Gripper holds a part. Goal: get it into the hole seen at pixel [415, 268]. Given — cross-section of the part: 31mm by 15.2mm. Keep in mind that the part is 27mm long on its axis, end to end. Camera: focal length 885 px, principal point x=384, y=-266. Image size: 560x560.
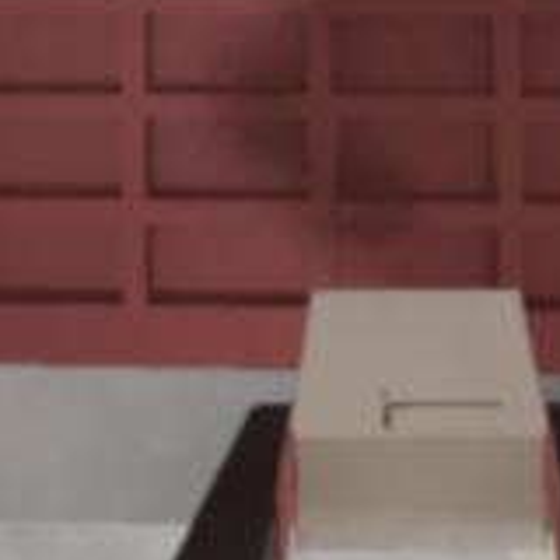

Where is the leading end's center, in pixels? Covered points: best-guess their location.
x=416, y=337
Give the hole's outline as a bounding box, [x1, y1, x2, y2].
[332, 225, 498, 311]
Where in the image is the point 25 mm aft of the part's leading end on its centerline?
x=419, y=477
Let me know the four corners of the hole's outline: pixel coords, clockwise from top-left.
x=332, y=225, x=498, y=227, x=498, y=311, x=332, y=308
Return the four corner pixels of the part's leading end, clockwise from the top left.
x=317, y=292, x=513, y=291, x=515, y=382, x=319, y=383
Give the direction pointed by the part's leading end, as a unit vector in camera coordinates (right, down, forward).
[0.02, -0.01, 1.00]
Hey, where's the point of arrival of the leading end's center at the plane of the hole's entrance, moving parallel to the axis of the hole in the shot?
x=416, y=217
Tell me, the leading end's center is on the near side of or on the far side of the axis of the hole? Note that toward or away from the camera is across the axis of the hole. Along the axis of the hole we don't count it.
Near side
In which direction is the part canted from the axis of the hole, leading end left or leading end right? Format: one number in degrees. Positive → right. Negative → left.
-1
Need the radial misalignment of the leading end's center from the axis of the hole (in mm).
9.7 mm
